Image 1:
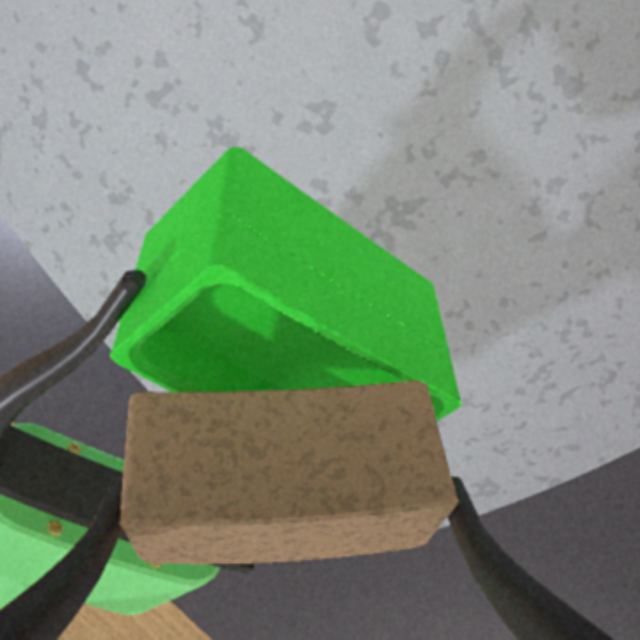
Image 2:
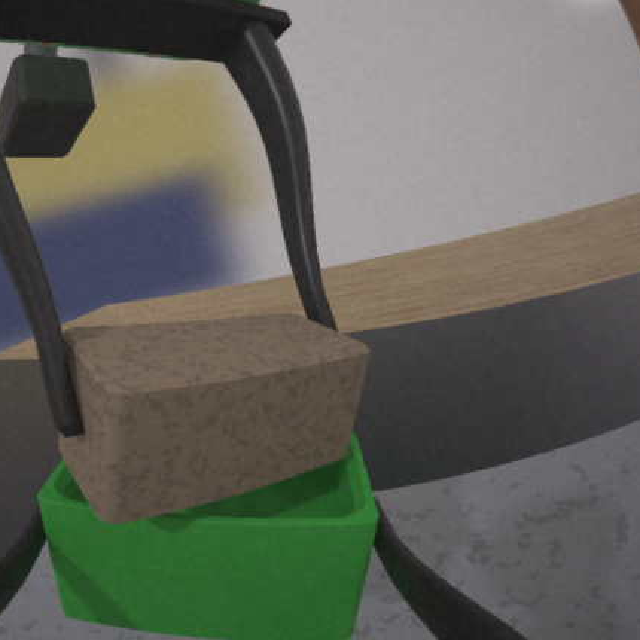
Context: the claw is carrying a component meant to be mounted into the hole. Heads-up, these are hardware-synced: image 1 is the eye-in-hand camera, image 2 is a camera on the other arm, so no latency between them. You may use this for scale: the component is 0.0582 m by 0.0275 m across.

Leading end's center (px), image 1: (278, 421)
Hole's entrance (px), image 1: (293, 390)
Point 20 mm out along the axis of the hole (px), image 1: (293, 473)
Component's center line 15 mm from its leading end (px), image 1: (284, 486)
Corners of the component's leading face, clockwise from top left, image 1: (131, 390), (425, 379), (400, 437), (148, 449)
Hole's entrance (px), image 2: (211, 468)
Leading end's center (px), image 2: (208, 459)
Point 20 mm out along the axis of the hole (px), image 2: (211, 390)
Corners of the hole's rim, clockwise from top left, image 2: (100, 426), (341, 437), (359, 511), (56, 491)
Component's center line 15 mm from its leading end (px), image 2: (217, 398)
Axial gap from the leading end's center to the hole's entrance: 5.6 mm
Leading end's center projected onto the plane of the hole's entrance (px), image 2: (209, 480)
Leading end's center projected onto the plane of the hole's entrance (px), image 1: (279, 399)
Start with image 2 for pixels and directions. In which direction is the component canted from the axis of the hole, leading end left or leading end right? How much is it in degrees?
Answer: 7° left
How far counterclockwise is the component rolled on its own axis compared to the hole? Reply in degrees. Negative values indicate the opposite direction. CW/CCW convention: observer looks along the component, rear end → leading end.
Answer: 38
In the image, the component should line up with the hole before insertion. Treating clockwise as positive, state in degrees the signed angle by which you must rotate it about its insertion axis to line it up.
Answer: +38°
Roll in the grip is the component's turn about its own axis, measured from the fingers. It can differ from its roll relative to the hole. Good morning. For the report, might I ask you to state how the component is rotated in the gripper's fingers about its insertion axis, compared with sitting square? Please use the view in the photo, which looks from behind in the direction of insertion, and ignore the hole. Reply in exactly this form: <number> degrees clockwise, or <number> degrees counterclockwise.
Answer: 3 degrees clockwise
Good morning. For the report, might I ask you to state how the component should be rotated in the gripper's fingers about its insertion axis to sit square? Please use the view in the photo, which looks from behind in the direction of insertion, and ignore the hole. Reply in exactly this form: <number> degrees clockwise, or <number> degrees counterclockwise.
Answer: 3 degrees counterclockwise
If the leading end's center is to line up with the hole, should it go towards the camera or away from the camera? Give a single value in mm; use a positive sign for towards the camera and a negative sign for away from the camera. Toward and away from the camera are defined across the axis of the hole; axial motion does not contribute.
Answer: -4.7
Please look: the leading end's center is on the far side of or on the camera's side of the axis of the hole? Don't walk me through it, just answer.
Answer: Camera's side
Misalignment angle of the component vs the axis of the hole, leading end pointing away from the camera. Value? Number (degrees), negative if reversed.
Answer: 1
